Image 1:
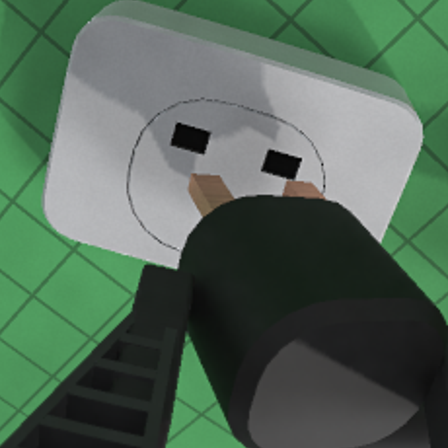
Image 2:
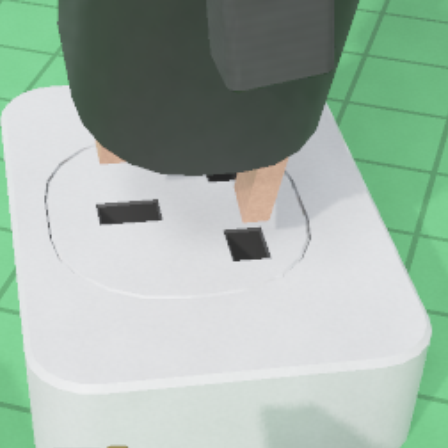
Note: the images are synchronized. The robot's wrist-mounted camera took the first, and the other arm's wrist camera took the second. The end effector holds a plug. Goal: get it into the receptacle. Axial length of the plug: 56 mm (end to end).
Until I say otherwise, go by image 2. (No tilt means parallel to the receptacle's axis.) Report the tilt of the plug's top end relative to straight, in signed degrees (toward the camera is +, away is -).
+20°

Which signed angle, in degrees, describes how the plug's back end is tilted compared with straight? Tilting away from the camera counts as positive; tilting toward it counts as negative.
-20°

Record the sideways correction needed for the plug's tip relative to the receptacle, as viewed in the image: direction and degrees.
Right, 6°

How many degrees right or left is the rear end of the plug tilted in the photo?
6° right.

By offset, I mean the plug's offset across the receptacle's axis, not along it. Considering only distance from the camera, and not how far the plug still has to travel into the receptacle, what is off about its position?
It is too close to the camera

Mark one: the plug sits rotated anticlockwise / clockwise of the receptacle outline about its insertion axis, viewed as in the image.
anticlockwise
